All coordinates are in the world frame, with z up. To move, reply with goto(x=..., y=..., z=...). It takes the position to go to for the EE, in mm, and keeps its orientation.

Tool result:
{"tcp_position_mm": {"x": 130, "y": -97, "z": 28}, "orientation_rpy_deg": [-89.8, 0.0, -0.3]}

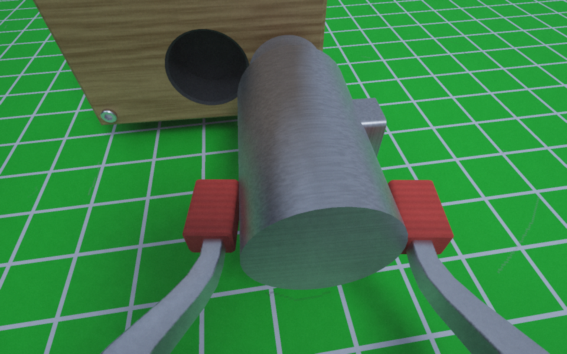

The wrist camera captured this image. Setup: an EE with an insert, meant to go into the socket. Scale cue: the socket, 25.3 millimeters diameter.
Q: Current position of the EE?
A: {"x": 130, "y": -97, "z": 28}
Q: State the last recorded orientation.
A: [-89.8, 0.0, -0.3]
